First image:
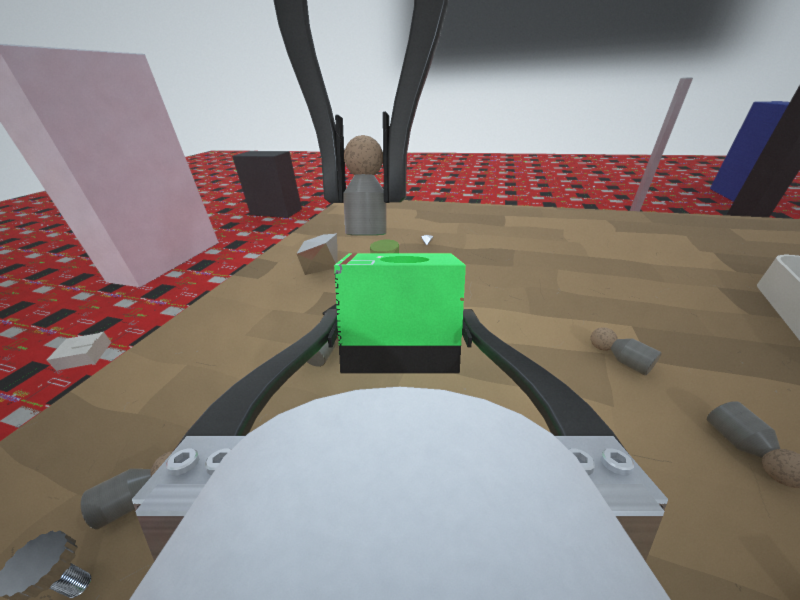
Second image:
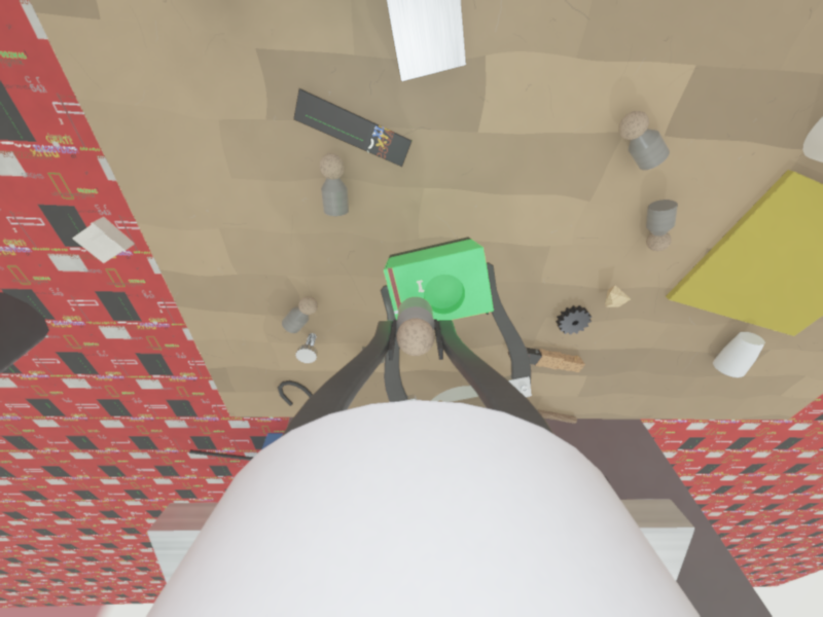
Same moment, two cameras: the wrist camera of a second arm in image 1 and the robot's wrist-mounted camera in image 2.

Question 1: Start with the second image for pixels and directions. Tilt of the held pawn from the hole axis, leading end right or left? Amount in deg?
0°

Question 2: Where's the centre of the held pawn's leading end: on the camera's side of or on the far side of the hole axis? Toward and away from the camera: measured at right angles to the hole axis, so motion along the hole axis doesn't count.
far side
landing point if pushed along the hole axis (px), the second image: [415, 305]
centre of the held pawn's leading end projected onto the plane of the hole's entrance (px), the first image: [366, 260]
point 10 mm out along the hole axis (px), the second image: [446, 299]
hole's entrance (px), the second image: [444, 294]

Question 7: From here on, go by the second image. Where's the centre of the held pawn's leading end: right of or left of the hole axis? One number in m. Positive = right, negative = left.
-0.0171

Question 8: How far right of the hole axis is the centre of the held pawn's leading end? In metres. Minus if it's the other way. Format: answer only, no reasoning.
-0.0171
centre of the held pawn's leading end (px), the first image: [366, 234]
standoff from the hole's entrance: 0.0116 m
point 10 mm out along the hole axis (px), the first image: [404, 237]
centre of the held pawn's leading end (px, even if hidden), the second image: [415, 312]
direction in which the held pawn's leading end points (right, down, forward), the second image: [0.01, -0.32, 0.95]
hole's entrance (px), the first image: [404, 259]
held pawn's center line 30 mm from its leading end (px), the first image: [364, 161]
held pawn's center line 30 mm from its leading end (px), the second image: [415, 335]
